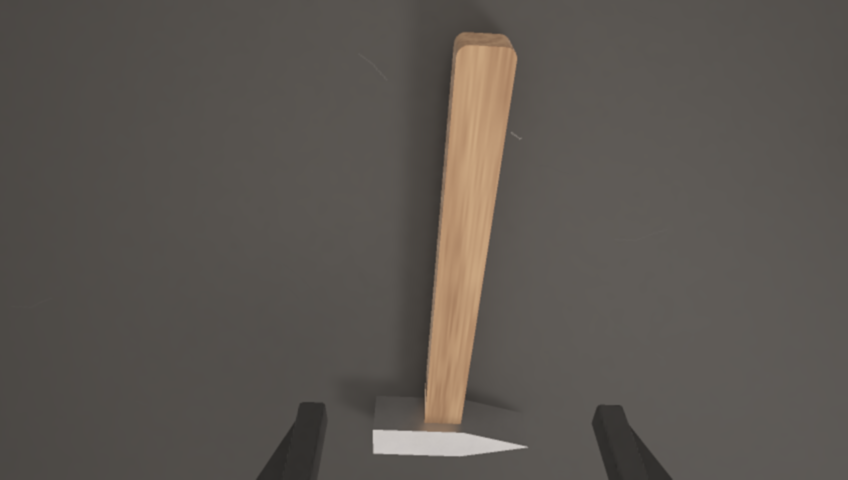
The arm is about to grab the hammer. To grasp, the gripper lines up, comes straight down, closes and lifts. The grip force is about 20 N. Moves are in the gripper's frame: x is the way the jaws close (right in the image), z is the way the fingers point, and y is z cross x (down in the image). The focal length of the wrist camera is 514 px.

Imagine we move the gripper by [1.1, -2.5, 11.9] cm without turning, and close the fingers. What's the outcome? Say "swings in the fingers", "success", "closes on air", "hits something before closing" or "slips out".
swings in the fingers
